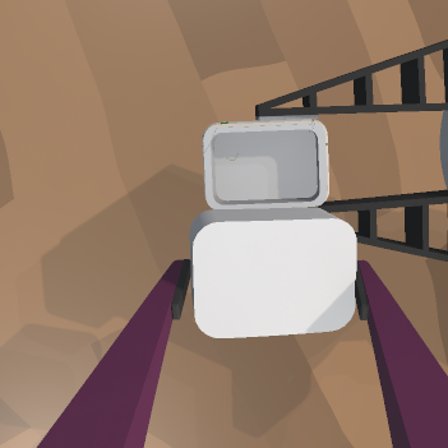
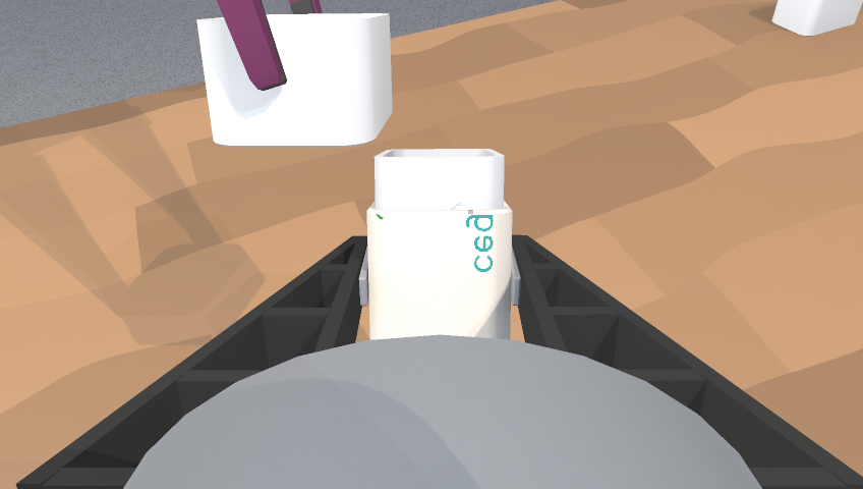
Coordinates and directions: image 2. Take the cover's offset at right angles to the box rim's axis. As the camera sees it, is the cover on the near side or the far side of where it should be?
the far side
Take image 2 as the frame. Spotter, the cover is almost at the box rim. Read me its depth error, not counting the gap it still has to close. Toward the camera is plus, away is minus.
-4.3 mm
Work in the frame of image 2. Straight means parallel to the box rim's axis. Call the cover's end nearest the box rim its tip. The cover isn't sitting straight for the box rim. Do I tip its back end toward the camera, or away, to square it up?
Away
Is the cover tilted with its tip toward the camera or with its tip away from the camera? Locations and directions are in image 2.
It's tilted 10.4° with its tip away from the camera.
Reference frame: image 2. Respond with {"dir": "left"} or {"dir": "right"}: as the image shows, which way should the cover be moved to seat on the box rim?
{"dir": "right"}
